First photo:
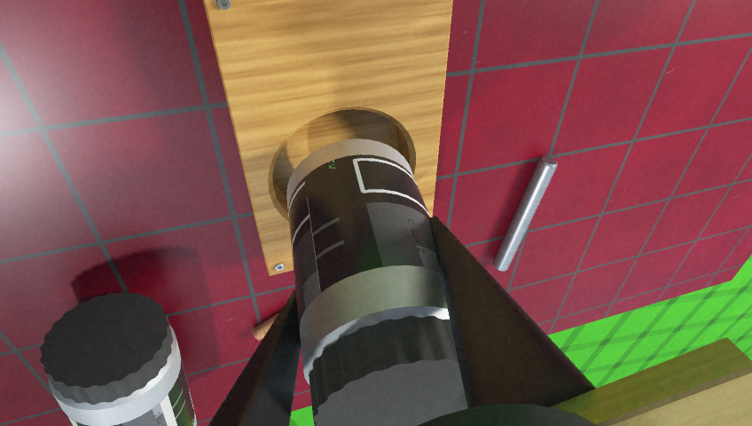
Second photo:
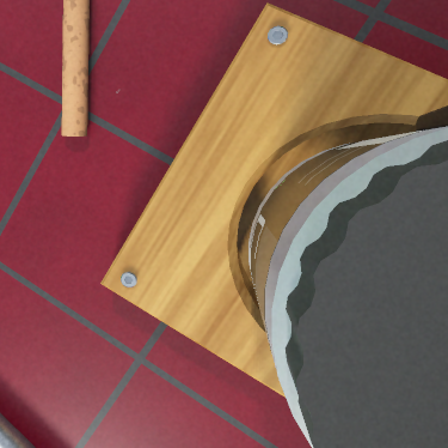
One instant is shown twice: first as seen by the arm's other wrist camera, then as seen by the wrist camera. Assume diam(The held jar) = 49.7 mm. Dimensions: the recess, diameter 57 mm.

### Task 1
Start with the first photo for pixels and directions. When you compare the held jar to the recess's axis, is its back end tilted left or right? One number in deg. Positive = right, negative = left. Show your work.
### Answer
Leading end at (350, 188)
50 mm back along its center line: (375, 290)
If it were straight, that would be at (393, 281)
The difference has a component of 20.2 px left
At about 3.15 px/mm, that's 20.2 / 3.15 = 6.4 mm
Its back end leans asin(6.4 / 50) = 7° that way, so its leading end points right
Final answer: -7

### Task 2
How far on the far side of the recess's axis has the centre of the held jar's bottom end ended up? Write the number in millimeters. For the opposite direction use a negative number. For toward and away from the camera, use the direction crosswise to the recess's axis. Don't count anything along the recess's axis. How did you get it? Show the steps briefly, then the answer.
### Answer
The first photo: leading end at (350, 188), recess at (345, 176)
The second photo: leading end at (377, 257), recess at (379, 252)
Let g be the gap along the axis, d the offset away from the first photo's camera, and s the offset to the right in the first photo
s ≈ -0.1 mm
In the first photo it looks 5.1 mm out along the axis: 0.63 g + 0.78 d = 5.1
In the second photo it looks 0.7 mm out along the axis: 0.29 g - 0.72 d + 0.63 s = 0.7
Solving: g = 6.3 mm, d = 1.5 mm
Final answer: 1.5

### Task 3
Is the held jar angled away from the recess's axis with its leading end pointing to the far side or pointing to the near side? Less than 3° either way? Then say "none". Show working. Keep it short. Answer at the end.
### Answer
Leading end at (350, 188)
50 mm back along its center line: (375, 290)
If it were straight, that would be at (393, 281)
The difference has a component of 1.6 px to the far side
At about 1.93 px/mm, that's 1.6 / 1.93 = 0.8 mm
Its back end leans asin(0.8 / 50) = 1° that way, so its leading end points to the near side
Final answer: none
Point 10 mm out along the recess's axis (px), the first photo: (352, 191)
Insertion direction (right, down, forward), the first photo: [-0.31, -0.63, 0.72]
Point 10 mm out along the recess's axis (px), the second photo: (389, 264)
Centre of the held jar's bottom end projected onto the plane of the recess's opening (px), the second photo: (371, 250)
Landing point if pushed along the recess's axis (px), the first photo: (346, 179)

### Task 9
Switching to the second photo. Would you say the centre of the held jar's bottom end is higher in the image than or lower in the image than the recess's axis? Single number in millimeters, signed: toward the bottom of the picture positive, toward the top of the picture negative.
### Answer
-0.4

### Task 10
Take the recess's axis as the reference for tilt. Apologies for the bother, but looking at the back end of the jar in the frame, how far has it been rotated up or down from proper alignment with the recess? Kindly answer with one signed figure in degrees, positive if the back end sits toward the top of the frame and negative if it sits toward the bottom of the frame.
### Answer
+7°
